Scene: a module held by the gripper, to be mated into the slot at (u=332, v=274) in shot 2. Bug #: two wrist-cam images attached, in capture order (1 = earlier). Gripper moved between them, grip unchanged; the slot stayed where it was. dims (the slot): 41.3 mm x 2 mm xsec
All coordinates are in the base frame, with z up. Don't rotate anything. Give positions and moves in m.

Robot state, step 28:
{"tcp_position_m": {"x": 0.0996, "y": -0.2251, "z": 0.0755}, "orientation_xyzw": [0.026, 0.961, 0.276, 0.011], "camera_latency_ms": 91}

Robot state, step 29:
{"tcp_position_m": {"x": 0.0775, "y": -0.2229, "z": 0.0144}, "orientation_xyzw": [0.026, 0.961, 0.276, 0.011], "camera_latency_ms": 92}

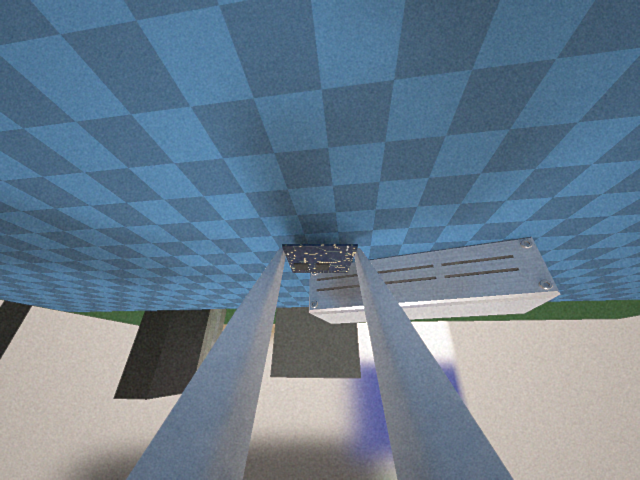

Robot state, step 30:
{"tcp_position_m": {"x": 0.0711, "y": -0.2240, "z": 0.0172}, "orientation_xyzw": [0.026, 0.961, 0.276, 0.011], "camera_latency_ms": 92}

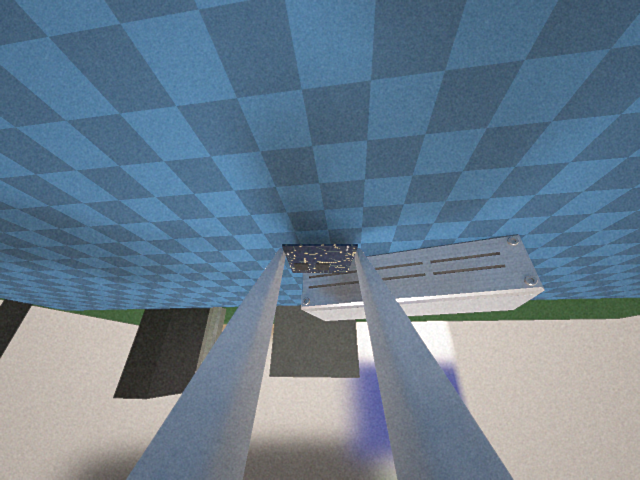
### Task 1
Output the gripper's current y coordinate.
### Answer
-0.2240 m
